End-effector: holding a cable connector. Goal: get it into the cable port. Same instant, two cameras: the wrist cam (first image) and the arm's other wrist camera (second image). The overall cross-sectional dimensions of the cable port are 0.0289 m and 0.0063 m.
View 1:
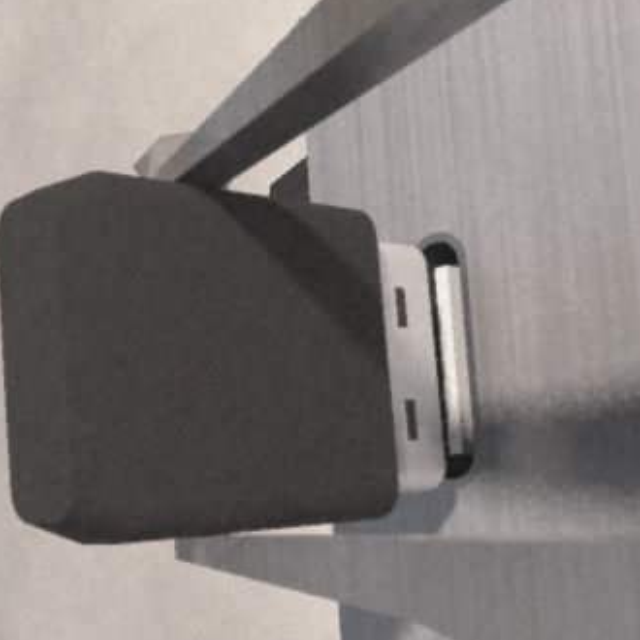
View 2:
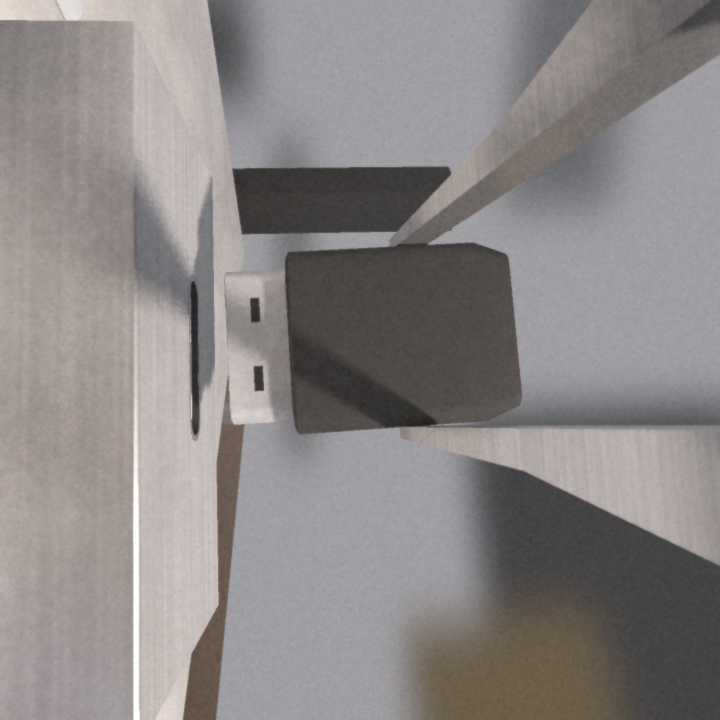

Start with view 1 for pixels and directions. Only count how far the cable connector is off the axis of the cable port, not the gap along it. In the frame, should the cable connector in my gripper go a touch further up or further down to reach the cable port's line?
up
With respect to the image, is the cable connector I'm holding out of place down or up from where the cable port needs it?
down
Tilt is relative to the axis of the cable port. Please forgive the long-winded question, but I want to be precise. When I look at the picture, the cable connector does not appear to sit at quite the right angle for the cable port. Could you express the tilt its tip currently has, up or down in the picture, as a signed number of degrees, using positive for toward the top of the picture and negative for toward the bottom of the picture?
+1.9°
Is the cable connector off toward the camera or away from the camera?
toward the camera
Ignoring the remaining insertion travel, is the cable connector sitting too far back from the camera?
No.
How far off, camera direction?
1.2 mm too close to the camera.
